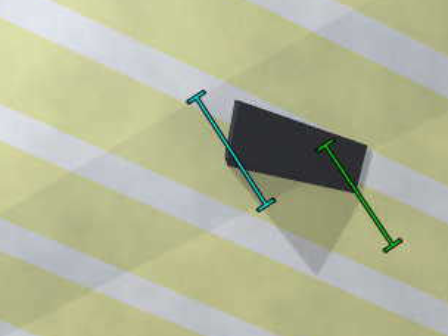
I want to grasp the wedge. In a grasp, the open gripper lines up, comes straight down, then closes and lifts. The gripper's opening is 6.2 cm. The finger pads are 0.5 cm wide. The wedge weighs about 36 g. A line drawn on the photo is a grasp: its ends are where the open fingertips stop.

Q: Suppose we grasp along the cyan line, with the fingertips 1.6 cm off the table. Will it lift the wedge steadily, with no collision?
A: No.
